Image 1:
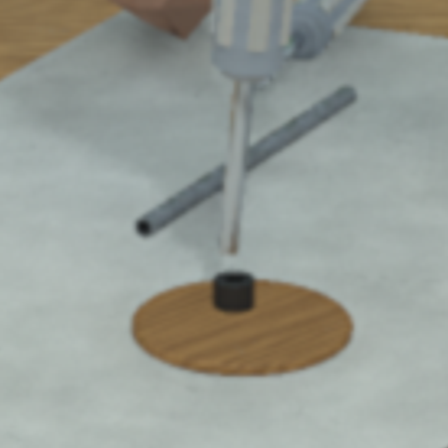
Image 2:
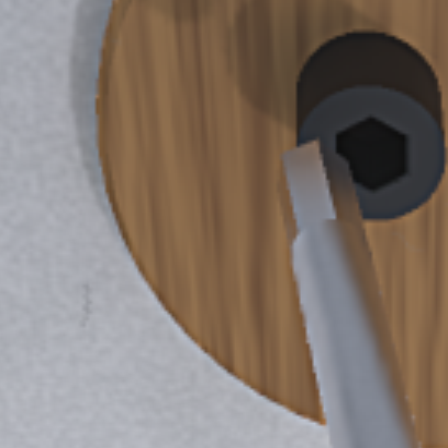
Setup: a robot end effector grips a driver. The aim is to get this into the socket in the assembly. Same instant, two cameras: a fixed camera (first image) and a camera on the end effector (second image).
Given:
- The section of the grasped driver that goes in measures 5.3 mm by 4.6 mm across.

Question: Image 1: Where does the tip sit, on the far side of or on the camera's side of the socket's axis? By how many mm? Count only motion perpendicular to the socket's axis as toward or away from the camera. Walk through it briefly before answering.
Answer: Image 1: tip at [228, 251], socket at [234, 278]
Image 2: tip at [311, 172], socket at [371, 155]
Let g be the gap along the axis, d the offset away from image 1's camera, and s the offset to the right in image 1
s ≈ -1.6 mm
In image 1 it looks 6.9 mm out along the axis: 0.92 g + 0.38 d = 6.9
In image 2 it looks 1.1 mm out along the axis: 0.52 g - 0.62 d - 0.59 s = 1.1
Solving: g = 5.6 mm, d = 4.5 mm
=> 4.5 mm to the far side
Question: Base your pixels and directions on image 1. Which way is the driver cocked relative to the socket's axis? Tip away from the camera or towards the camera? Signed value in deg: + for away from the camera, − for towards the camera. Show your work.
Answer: If it were straight, the driver would be seen about 68° from end-on
It's seen about 64° from end-on
Its rear end leans 68 - 64 = 4° towards the camera, so its tip points away from the camera
=> 4
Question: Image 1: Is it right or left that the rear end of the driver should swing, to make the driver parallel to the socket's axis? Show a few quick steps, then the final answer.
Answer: Tip at [228, 251]
50 mm back along its center line: [245, 72]
If it were straight, that would be at [228, 66]
The difference has a component of 17.6 px right
At about 4.06 px/mm, that's 17.6 / 4.06 = 4.3 mm
Its rear end leans asin(4.3 / 50) = 5° that way, so its tip points left
=> Left
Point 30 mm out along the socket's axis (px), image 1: [234, 168]
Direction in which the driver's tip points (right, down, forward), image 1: [-0.03, 0.90, 0.45]
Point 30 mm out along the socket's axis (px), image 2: [385, 416]
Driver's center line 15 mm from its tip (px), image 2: [341, 298]
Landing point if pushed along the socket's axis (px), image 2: [310, 127]
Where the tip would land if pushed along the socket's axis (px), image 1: [227, 272]
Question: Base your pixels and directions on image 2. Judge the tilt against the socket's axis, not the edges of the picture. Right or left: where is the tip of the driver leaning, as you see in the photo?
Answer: left
